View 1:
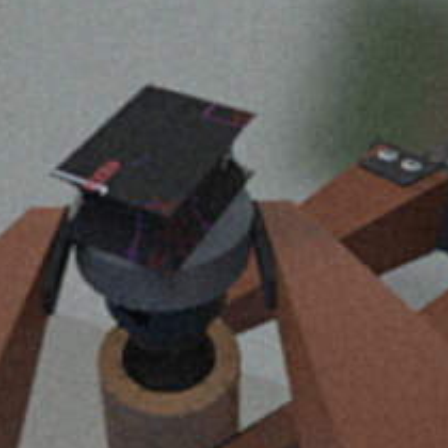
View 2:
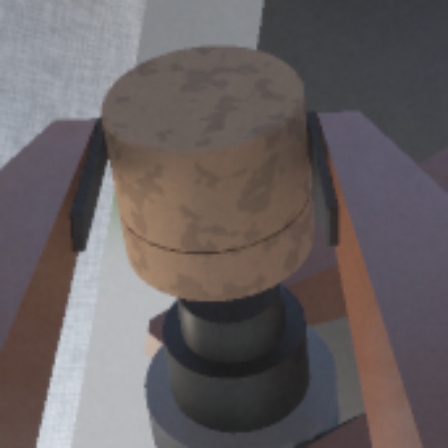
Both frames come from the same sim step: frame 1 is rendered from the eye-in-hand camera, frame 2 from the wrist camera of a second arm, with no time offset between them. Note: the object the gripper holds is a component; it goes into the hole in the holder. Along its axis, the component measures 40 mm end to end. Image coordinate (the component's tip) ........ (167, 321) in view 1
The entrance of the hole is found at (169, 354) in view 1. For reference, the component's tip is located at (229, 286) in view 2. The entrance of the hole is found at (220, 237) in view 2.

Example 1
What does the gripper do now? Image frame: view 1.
It's lined up and straight, so guide it straight in.
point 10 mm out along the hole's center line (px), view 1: (167, 317)
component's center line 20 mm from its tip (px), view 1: (162, 237)
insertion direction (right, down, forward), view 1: [0.03, 0.82, 0.57]
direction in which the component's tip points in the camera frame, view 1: [0.03, 0.82, 0.57]
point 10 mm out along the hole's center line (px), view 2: (227, 290)
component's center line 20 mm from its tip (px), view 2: (241, 384)
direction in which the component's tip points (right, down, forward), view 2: [-0.10, -0.87, -0.49]
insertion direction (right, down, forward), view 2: [-0.10, -0.87, -0.48]
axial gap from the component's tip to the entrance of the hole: 9 mm
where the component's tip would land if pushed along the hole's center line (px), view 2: (222, 236)
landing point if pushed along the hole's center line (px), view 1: (169, 356)
